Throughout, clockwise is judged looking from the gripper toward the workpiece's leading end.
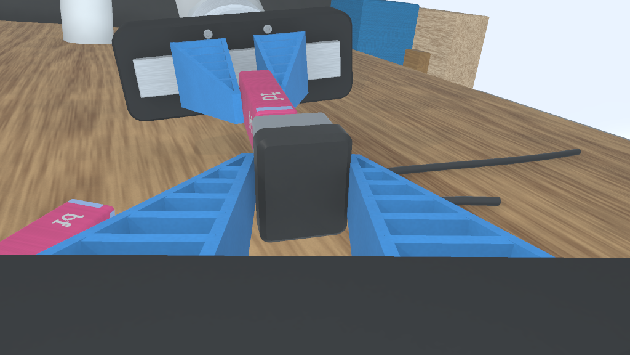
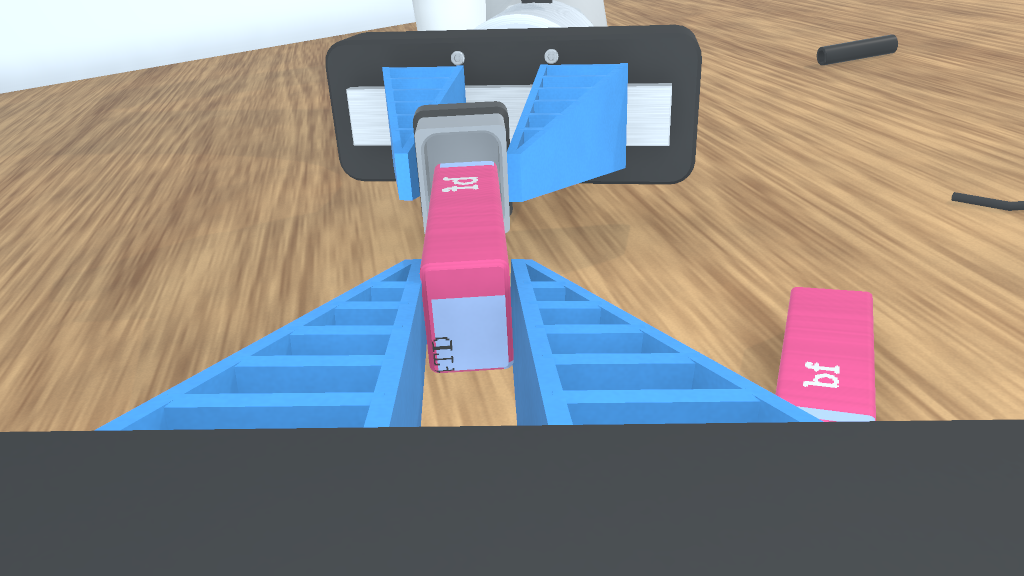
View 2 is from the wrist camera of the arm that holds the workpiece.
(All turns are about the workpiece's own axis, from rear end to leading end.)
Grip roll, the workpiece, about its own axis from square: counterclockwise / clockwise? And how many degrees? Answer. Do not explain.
4° counterclockwise

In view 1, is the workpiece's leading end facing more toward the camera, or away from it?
Toward
